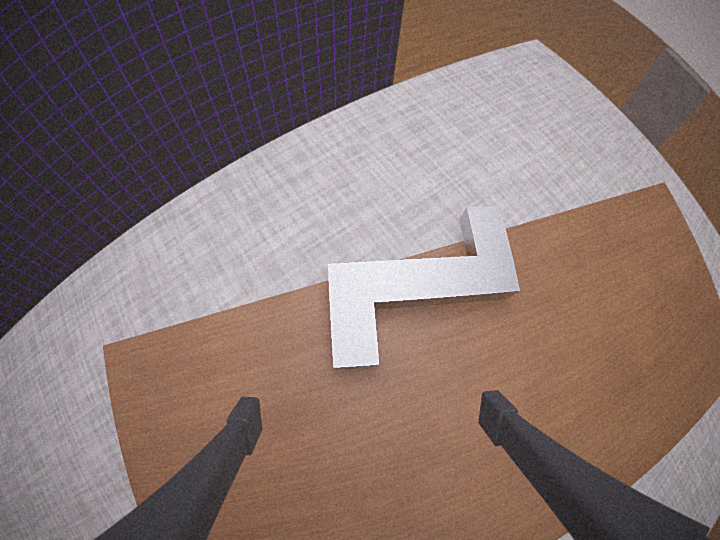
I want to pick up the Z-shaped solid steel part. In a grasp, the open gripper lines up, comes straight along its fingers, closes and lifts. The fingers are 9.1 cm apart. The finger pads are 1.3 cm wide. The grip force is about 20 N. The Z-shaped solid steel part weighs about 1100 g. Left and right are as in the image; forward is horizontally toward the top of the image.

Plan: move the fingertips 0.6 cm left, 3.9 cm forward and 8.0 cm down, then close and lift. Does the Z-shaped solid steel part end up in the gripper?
No
